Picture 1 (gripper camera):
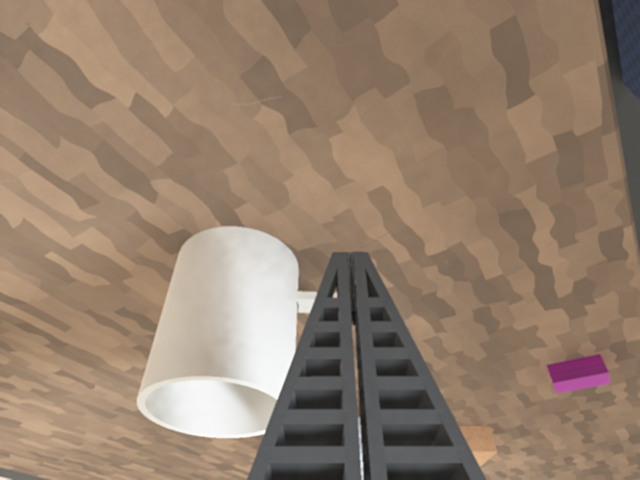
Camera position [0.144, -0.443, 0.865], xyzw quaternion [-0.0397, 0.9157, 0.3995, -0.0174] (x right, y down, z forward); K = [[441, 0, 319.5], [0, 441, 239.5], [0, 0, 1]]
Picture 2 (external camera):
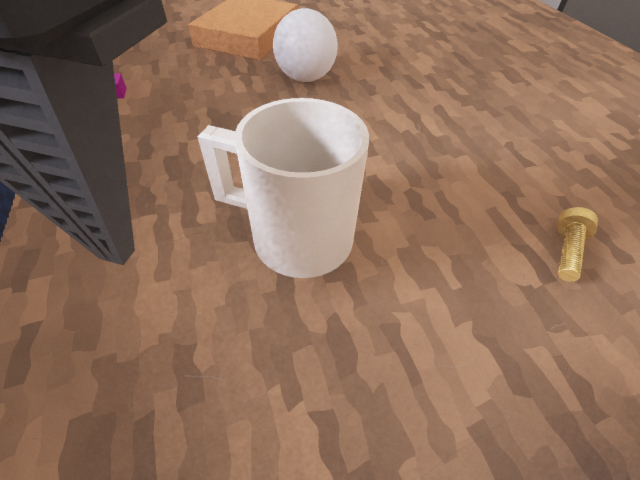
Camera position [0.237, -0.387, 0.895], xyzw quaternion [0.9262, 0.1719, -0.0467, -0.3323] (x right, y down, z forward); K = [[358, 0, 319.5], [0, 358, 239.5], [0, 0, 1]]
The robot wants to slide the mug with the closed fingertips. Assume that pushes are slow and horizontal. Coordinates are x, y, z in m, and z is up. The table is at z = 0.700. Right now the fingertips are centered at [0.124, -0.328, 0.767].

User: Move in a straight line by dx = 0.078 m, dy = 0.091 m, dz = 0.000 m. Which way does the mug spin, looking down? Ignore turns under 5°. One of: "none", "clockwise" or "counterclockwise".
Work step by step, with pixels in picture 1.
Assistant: The push goes from [349, 259] to [163, 372].
In picture 1, it goes mostly left.
The center of mass is at [242, 321]. Projected to the push's height, it's at [235, 375].
The push's line passes above the center of mass.
Pushing left, above the center of mass, turns it counterclockwise.
Answer: counterclockwise

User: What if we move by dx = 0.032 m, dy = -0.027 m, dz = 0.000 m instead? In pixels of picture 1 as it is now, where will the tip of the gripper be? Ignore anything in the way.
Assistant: [255, 193]

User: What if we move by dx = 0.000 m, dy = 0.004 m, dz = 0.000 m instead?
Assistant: [347, 268]
